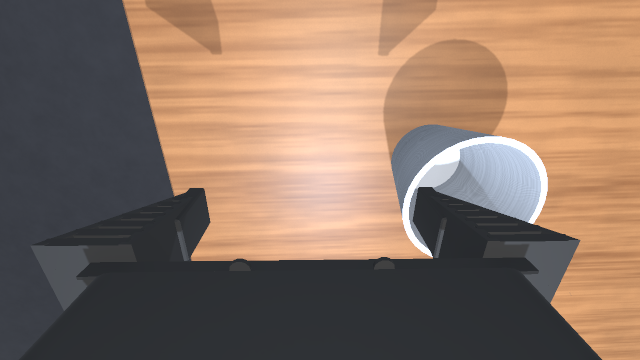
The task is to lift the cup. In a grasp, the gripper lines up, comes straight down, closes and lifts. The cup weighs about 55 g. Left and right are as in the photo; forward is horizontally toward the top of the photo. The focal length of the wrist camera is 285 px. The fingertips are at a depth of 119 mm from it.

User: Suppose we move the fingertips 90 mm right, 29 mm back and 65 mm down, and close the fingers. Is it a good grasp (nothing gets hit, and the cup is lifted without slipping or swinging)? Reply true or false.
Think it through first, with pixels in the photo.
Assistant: Open fingertips: [383, 193] and [509, 192]
Their height above the table: 39 mm
Way in: clear.
The fingers overlap it by 33 mm from their tips.
Width at the pads: 75 mm
Once gripped, the pads press on it head-on.
Weight: about 55 g
Center of mass: [444, 176], 9 mm horizontally from the middle of where it's gripped
The pads can hold that.
Answer: true

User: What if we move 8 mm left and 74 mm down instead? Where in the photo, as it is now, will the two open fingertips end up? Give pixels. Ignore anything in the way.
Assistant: [233, 148] and [366, 148]

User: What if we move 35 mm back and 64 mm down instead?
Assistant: [248, 202] and [376, 202]

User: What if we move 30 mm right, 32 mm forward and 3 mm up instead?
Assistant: [273, 131] and [510, 131]

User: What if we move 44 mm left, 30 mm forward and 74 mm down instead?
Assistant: [166, 100] and [310, 100]
